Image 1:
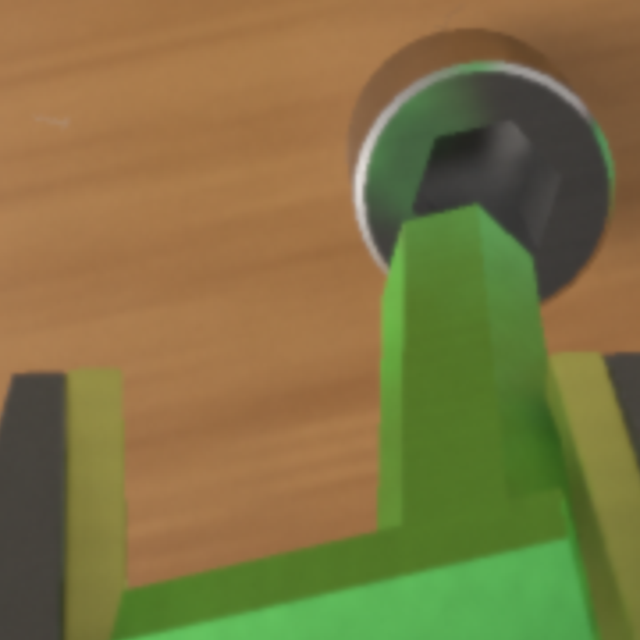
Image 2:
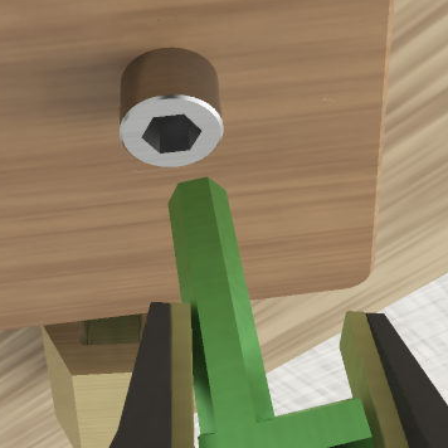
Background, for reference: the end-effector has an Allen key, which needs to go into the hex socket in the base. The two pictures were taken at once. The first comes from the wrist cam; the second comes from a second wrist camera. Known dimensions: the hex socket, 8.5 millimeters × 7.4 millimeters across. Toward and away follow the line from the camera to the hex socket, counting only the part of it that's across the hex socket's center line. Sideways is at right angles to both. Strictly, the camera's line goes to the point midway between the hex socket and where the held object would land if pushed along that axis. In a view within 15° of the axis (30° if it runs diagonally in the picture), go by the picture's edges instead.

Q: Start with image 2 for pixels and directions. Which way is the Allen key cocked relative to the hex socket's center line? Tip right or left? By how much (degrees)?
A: 4.7° left

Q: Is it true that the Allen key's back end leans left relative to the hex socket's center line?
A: No

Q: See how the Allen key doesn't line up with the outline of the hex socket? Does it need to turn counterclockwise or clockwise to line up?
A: clockwise

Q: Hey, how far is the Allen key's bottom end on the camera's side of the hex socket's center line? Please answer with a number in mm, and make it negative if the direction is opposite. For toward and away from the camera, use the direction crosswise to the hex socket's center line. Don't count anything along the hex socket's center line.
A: 1

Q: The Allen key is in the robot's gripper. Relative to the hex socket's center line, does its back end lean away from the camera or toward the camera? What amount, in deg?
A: 2.4° toward

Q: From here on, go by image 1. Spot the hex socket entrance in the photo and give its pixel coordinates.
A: [486, 193]

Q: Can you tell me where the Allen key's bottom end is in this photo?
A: [457, 272]

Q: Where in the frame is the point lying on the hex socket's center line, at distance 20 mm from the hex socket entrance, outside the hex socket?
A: [535, 307]

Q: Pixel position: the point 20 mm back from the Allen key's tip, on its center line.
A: [468, 443]

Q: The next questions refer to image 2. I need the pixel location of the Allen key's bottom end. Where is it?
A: [196, 194]

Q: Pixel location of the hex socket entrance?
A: [171, 134]

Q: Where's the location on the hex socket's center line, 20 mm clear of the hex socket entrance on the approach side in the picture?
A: [176, 253]

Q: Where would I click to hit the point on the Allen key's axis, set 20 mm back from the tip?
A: [220, 329]

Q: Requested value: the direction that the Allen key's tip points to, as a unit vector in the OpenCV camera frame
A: [-0.18, -0.63, 0.76]

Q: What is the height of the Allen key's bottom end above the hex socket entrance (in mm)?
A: 11

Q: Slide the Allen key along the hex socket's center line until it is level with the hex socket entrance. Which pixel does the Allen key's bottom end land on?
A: [192, 130]

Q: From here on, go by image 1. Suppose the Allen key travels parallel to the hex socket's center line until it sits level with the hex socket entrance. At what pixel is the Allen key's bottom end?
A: [436, 210]
